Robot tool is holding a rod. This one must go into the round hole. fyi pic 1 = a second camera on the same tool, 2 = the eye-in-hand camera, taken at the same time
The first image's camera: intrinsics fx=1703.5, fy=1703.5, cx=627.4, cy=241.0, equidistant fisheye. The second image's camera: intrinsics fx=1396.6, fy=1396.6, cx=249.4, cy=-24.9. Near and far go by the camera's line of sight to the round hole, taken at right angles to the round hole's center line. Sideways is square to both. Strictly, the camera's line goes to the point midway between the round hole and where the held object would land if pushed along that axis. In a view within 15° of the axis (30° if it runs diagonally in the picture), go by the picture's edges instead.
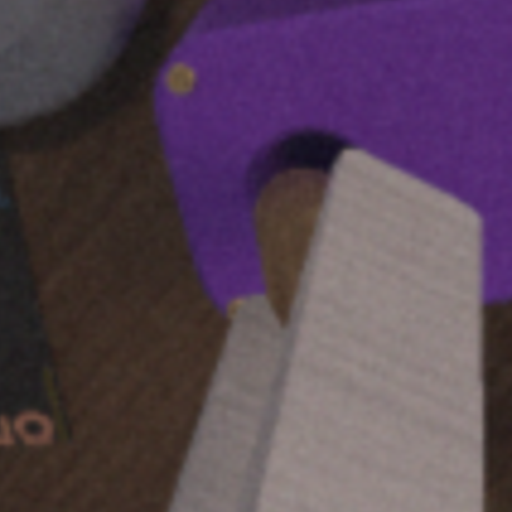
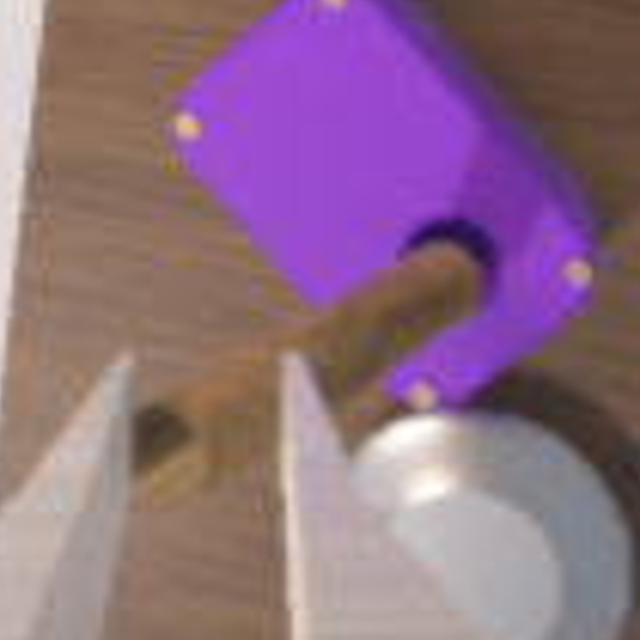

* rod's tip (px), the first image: (303, 218)
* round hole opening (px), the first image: (312, 191)
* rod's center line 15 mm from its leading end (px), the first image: (308, 226)
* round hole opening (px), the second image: (451, 266)
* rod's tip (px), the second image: (446, 282)
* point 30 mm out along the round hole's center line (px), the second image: (436, 325)
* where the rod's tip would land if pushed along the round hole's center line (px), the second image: (451, 265)
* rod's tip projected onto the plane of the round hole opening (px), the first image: (313, 191)
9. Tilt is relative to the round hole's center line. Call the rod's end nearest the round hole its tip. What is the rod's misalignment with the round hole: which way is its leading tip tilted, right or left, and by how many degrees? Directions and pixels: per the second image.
Right, 22 degrees
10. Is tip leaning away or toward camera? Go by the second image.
toward
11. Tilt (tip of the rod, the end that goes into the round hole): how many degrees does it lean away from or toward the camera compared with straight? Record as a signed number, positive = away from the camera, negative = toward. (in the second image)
-7°
